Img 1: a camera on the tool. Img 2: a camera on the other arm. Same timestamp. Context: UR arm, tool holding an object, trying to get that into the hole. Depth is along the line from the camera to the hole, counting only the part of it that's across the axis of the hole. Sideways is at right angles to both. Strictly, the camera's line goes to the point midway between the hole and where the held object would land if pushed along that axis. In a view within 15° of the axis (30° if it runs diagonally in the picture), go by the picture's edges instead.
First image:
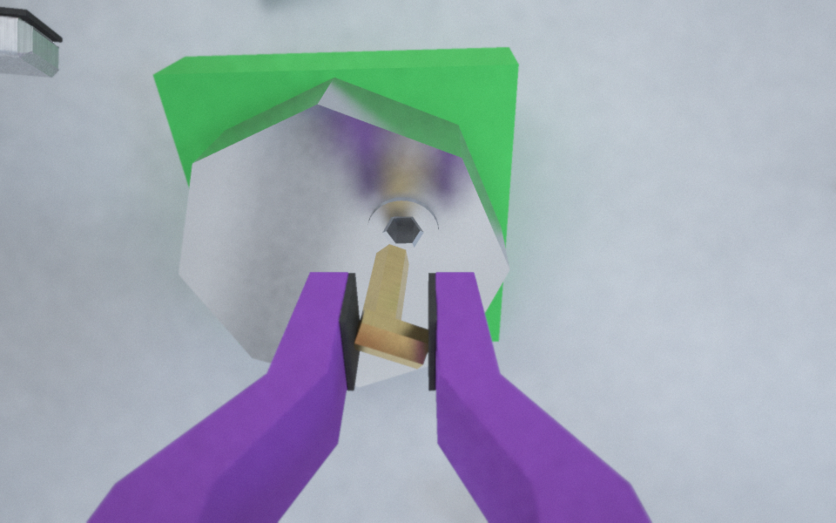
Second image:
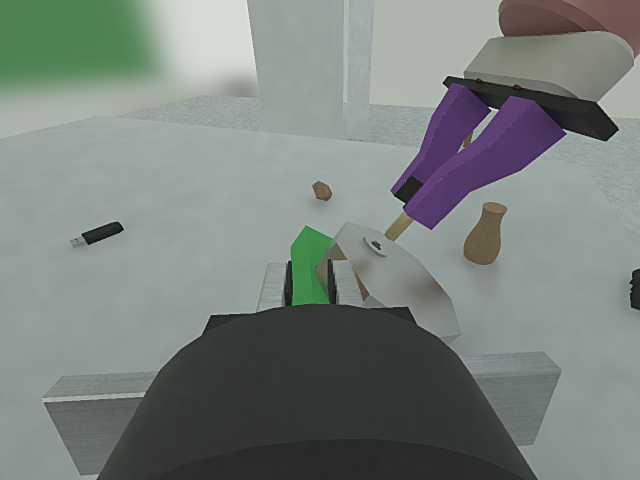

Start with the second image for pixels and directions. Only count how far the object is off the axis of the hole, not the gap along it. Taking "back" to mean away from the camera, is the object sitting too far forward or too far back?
too far forward

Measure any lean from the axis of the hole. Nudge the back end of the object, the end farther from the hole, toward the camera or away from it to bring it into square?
Away from it

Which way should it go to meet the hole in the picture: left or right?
Left

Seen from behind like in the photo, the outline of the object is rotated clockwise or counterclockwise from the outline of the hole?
clockwise

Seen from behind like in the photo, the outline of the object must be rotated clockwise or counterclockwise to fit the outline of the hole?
counterclockwise

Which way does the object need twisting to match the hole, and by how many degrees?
Counterclockwise, 23°
